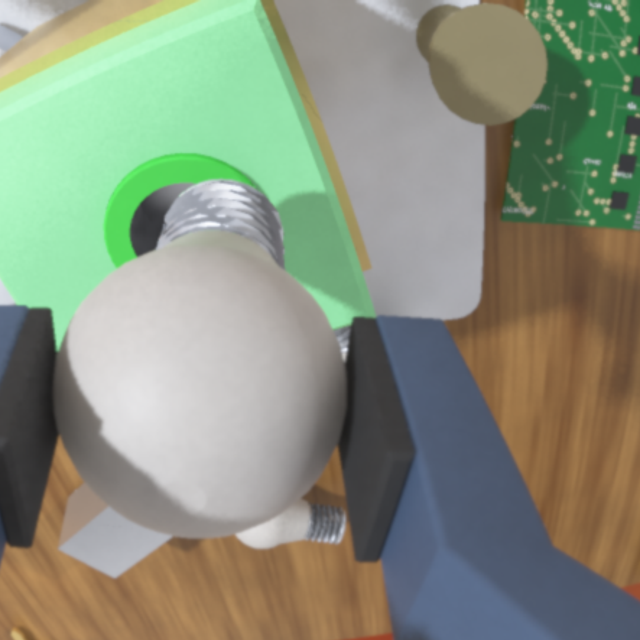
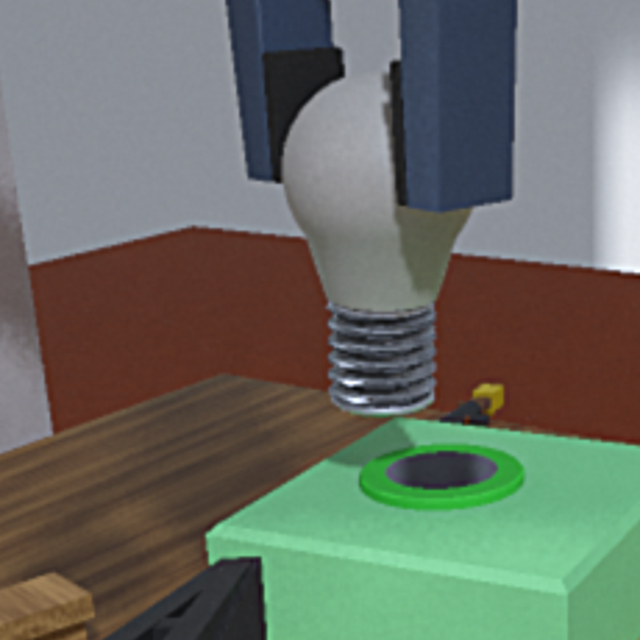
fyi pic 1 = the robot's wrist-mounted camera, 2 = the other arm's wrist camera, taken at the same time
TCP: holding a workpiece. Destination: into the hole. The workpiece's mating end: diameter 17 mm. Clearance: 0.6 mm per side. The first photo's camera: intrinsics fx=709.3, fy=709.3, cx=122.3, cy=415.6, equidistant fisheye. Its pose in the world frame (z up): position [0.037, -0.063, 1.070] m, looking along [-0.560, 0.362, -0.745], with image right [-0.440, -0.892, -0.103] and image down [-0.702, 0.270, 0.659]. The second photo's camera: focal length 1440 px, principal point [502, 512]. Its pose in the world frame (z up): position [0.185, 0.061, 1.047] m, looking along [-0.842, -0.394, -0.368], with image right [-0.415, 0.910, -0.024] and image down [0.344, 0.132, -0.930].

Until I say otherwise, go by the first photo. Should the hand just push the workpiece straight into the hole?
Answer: No. Swing the workpiece's tail end 5° to the right, pivoting on its leading end. Shift the workpiece 6 mm to the left and 7 mm further from the camera. Then guide it straight in.
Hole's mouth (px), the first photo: [186, 235]
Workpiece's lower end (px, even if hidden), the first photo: [224, 231]
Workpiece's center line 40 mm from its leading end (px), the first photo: [195, 421]
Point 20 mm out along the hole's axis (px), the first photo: [182, 301]
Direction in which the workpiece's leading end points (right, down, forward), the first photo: [0.18, -0.65, 0.73]
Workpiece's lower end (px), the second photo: [382, 399]
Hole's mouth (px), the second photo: [441, 469]
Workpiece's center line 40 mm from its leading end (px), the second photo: [380, 142]
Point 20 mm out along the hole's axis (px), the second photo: [436, 349]
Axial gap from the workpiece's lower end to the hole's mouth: 12 mm
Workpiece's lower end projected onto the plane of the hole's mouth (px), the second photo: [386, 471]
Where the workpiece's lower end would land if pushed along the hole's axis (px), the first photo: [222, 196]
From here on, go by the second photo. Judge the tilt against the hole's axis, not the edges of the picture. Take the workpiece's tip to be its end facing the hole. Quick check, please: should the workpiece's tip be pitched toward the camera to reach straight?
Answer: Yes
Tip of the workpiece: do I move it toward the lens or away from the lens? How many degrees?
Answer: Toward the lens, 4°
